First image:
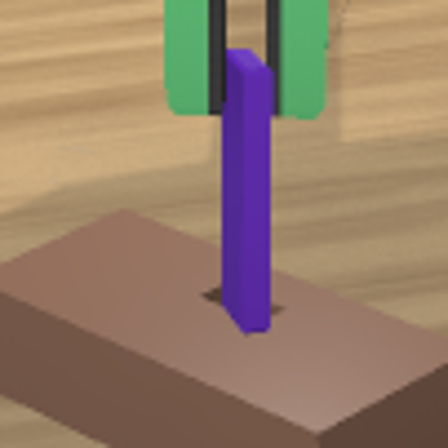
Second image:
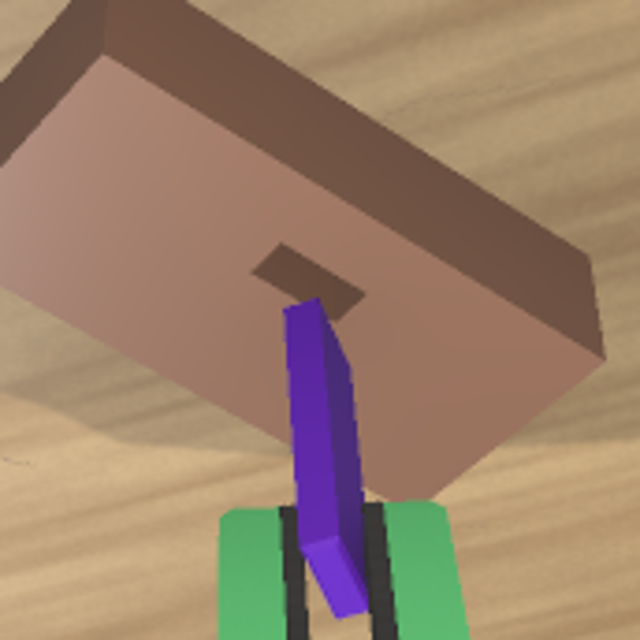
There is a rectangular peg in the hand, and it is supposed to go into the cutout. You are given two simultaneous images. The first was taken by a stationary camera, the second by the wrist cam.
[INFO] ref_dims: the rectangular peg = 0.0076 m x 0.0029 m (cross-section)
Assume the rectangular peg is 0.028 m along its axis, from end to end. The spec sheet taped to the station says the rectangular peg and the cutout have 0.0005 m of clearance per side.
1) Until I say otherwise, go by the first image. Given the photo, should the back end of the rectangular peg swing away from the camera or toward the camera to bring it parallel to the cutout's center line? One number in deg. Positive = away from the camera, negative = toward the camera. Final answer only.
-6

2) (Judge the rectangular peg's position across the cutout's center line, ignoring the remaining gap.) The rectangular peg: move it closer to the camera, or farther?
Farther

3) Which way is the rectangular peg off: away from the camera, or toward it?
toward

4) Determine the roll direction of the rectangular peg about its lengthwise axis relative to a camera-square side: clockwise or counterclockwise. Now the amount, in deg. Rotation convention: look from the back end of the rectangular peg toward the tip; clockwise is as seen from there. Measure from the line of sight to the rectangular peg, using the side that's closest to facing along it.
Hard to tell from this view: somewhere between 3° clockwise and 25° counterclockwise. I'd look again from closer, or from another side.

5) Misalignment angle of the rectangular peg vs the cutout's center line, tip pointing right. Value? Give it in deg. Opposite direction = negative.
-2

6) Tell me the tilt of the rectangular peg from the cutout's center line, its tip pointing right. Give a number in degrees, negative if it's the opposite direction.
-2

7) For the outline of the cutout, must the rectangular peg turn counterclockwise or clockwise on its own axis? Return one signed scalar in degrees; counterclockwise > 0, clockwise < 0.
31

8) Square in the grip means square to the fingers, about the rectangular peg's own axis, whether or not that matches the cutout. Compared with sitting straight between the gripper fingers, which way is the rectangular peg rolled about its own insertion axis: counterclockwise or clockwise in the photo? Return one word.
counterclockwise
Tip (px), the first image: [245, 321]
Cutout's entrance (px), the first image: [242, 302]
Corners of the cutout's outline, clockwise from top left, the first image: [199, 296], [224, 283], [286, 308], [260, 321]
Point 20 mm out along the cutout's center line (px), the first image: [235, 126]
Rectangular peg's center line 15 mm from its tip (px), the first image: [246, 182]
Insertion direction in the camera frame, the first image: [0.08, 0.96, 0.28]
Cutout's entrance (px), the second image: [309, 283]
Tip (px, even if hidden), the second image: [317, 335]
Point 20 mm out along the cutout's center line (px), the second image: [313, 470]
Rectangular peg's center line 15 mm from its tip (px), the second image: [327, 458]
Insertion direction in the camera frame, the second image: [0.07, -0.70, 0.71]
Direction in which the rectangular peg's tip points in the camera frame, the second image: [0.04, -0.63, 0.78]
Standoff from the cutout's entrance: 0.5 mm
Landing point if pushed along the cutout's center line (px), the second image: [317, 330]
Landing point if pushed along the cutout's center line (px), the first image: [245, 325]
